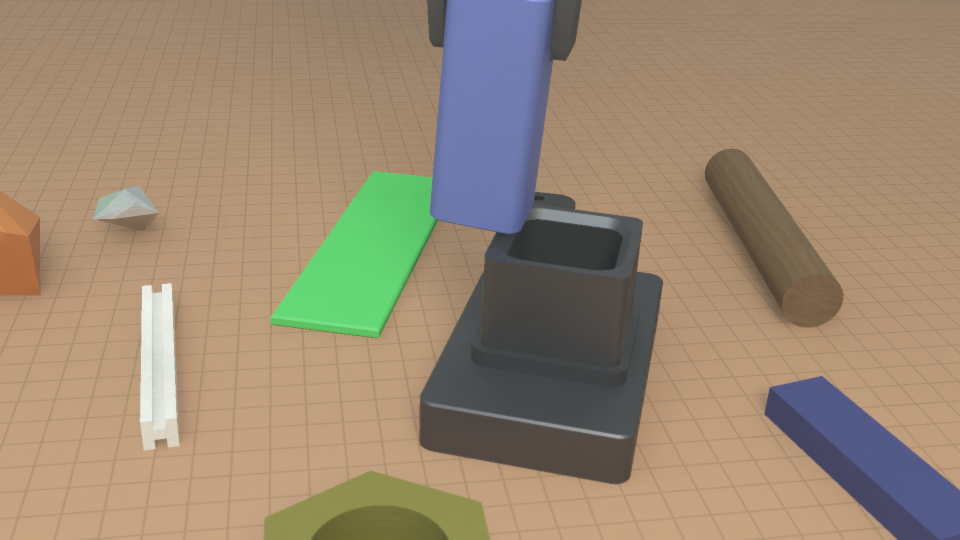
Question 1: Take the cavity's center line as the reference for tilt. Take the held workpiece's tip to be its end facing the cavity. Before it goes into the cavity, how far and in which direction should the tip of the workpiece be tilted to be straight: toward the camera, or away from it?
2° toward the camera
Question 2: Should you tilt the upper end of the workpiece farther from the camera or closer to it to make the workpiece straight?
farther
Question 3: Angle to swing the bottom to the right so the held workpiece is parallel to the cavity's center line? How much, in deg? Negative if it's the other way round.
3
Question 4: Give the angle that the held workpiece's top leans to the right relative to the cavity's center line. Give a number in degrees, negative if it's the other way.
3
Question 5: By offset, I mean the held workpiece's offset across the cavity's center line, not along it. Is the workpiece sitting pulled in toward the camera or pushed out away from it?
Pushed out away from the camera, 7.5 mm.
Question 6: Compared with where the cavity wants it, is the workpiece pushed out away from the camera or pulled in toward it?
Pushed out
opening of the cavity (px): (566, 237)
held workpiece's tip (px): (482, 208)
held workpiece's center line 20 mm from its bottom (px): (491, 130)
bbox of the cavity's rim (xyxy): [503, 209, 625, 268]
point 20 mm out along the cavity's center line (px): (574, 157)
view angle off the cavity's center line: 64°
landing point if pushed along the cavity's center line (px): (482, 218)
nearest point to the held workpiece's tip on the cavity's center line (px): (567, 227)
